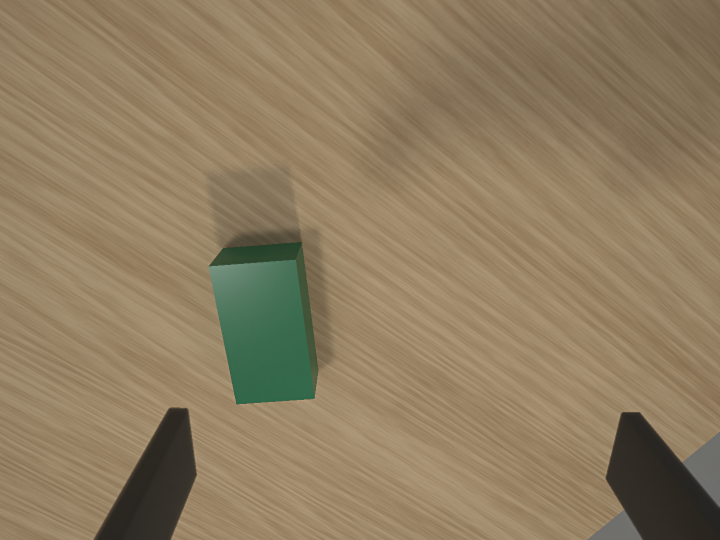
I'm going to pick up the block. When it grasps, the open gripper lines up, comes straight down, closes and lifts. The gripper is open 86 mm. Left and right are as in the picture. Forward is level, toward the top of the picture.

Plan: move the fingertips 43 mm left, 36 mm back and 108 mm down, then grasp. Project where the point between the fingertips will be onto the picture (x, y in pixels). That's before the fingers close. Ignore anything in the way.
[280, 341]

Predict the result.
It's held firmly, and lifts cleanly.
